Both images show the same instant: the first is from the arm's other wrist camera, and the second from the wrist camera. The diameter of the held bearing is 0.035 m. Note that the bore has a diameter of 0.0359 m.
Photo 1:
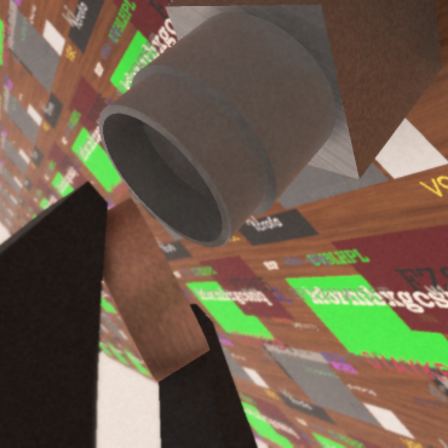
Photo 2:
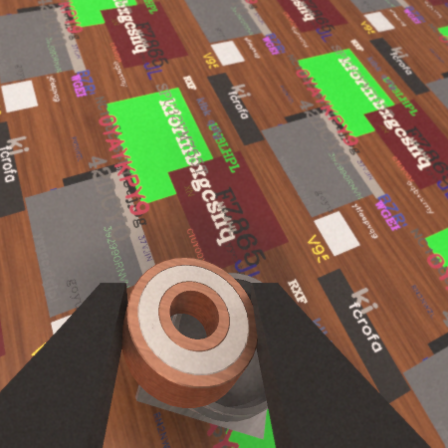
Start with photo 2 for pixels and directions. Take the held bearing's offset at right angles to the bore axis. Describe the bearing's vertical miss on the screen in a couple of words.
Too far down
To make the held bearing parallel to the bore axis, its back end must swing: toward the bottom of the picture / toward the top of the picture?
down
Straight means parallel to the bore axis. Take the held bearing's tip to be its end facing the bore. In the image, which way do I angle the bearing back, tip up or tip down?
Tip up
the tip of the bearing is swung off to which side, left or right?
left
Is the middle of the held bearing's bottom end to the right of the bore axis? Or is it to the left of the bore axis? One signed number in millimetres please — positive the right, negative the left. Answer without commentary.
-17.2
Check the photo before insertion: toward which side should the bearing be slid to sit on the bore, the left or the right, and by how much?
The right, 17.2 mm
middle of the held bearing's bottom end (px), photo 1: (167, 269)
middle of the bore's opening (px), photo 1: (157, 178)
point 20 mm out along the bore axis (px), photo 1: (91, 241)
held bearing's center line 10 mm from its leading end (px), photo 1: (127, 292)
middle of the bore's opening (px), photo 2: (235, 338)
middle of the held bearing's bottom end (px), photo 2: (184, 336)
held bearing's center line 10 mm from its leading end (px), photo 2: (192, 317)
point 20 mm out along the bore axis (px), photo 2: (253, 330)
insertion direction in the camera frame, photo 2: [-0.13, 0.52, 0.84]
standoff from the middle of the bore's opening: 9.9 mm
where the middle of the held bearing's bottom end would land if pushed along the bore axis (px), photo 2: (180, 339)
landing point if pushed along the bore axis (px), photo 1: (195, 238)
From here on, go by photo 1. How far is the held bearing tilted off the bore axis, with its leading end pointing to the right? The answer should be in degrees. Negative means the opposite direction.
16
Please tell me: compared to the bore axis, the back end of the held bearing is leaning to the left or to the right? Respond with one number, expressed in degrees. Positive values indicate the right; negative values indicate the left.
-16
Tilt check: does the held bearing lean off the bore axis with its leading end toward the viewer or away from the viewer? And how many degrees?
15° toward
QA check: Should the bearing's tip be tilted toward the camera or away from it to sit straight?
The tip should be tilted 15° away from the camera.
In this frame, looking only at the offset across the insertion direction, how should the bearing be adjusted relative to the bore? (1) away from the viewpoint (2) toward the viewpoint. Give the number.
2
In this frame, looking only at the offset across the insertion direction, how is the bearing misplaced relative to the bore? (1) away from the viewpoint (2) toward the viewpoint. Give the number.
1
